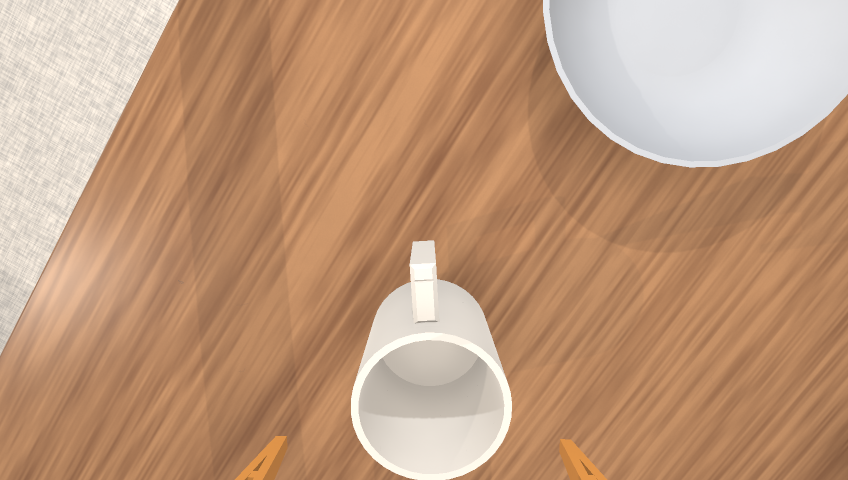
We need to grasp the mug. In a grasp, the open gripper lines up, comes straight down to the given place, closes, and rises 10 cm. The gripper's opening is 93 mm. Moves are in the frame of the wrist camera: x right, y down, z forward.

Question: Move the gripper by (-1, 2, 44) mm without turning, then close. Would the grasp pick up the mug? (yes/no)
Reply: no

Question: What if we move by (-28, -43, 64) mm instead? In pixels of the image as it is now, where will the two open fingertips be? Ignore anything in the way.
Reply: (266, 294) and (463, 296)

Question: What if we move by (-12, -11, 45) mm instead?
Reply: (288, 374) and (503, 376)
